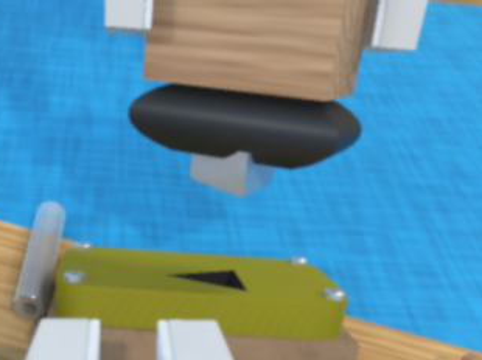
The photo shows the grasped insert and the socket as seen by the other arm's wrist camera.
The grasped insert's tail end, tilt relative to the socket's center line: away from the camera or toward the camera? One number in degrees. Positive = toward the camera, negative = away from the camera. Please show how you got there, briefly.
If it were straight, the grasped insert would be seen about 84° from end-on
It's seen about 78° from end-on
Its tail end leans 84 - 78 = 6° toward the camera, so its tip points away from the camera
So: 6

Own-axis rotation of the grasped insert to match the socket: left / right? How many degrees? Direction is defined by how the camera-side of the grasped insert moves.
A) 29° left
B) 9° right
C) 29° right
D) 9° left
C

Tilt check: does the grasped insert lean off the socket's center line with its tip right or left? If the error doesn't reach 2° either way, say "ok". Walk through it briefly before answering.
Tip at (234, 186)
30 mm back along its center line: (250, 70)
If it were straight, that would be at (248, 70)
The difference has a component of 1.6 px right
At about 3.84 px/mm, that's 1.6 / 3.84 = 0.4 mm
Its tail end leans asin(0.4 / 30) = 1° that way, so its tip points left
So: ok

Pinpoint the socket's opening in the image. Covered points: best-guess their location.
(215, 278)

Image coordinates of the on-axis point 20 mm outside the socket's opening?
(223, 209)

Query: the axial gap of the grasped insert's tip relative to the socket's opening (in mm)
26.6

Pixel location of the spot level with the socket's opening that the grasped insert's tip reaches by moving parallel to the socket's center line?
(222, 279)
